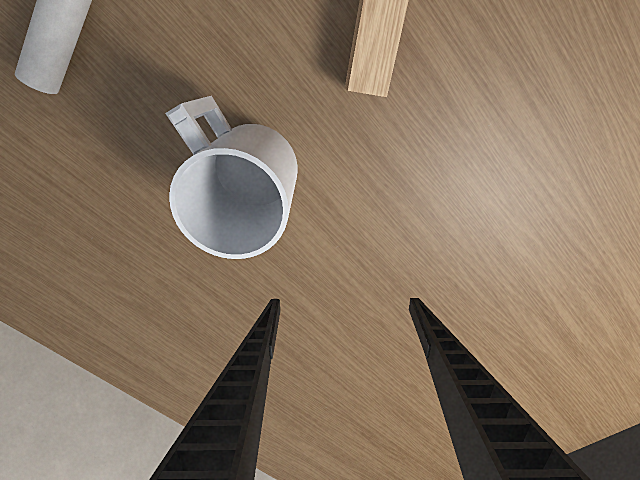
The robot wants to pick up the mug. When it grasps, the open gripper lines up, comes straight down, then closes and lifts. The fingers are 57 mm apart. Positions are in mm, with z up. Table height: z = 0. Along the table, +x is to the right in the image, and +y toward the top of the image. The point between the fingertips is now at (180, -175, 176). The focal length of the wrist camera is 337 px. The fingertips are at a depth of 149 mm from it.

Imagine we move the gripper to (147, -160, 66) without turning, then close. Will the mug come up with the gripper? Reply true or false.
true

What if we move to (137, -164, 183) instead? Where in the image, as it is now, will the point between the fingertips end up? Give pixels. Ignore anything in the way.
(240, 294)

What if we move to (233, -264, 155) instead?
(423, 398)

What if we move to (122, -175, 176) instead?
(213, 304)

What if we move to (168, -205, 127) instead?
(318, 294)
